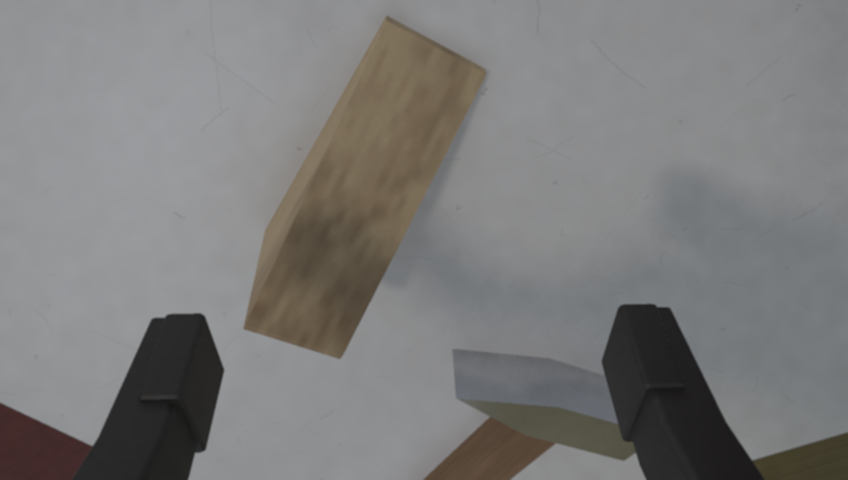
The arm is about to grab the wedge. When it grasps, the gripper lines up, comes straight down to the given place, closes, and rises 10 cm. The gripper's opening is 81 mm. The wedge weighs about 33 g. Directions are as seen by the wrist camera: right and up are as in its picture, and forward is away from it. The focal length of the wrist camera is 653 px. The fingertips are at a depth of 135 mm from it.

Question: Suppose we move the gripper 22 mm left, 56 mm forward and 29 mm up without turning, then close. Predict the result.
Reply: It's held firmly, and lifts cleanly.

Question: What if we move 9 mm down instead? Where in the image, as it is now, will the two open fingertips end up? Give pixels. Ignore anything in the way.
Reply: (215, 388) and (608, 379)
